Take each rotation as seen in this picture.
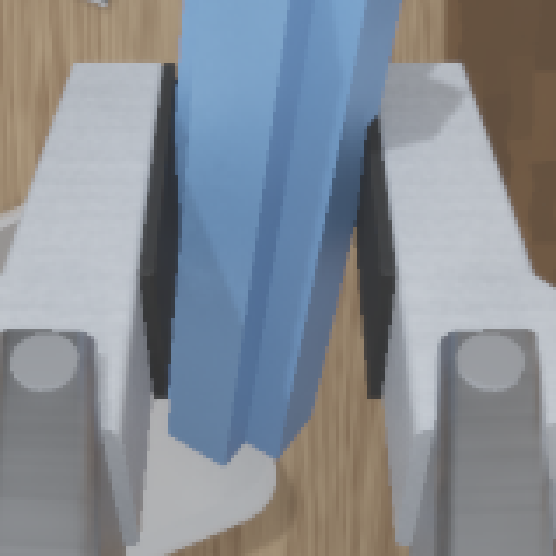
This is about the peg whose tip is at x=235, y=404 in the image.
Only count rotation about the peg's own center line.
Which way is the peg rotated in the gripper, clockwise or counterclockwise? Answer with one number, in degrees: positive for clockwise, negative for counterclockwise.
31.9
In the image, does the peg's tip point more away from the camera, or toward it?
Away
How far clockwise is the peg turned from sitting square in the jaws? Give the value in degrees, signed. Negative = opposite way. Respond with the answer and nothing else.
31.9
